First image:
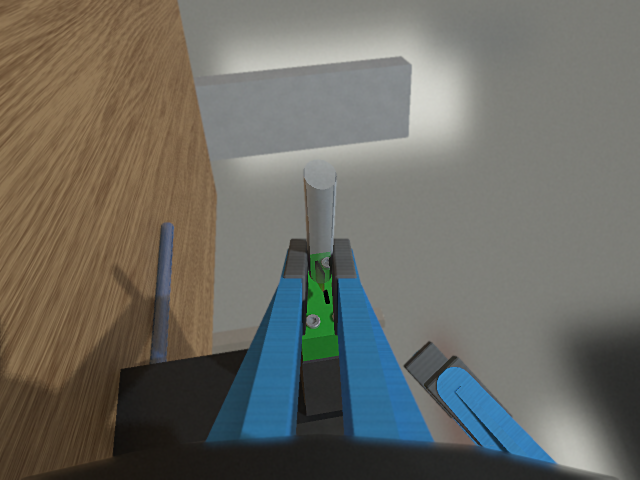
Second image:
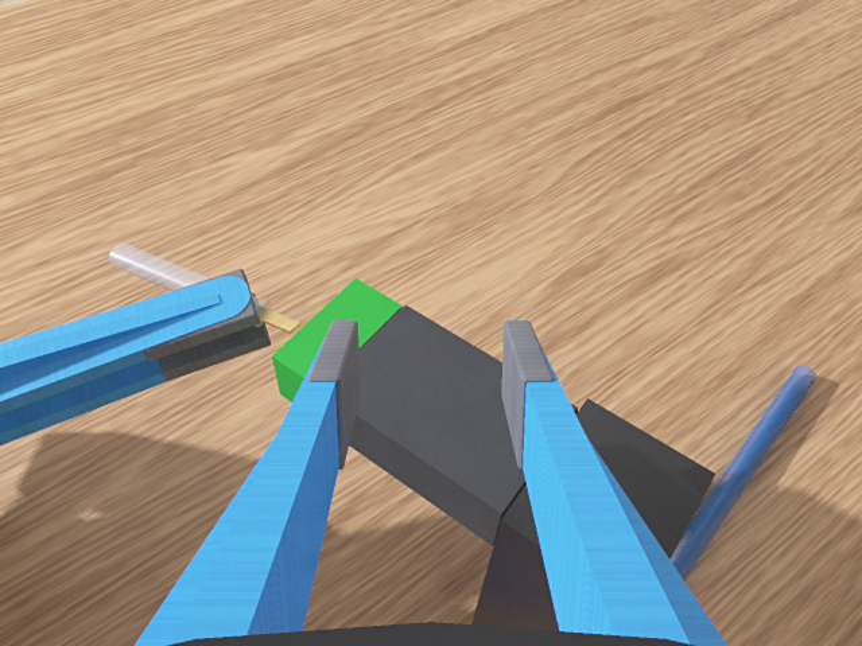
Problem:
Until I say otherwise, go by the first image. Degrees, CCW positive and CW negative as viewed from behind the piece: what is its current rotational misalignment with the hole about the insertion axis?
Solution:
17°
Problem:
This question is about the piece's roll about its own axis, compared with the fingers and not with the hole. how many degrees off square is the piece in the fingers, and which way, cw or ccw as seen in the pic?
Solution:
27° ccw
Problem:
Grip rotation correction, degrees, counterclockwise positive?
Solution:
-27°
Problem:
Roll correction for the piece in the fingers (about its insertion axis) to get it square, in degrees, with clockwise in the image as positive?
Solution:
27°
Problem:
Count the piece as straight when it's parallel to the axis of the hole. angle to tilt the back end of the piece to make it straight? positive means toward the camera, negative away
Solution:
-10°
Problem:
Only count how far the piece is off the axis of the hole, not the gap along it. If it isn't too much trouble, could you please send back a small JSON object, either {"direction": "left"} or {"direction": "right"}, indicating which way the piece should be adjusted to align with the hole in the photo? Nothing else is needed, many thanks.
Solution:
{"direction": "right"}
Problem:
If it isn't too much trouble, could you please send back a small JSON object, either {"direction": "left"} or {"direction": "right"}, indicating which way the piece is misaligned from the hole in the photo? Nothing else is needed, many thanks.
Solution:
{"direction": "left"}
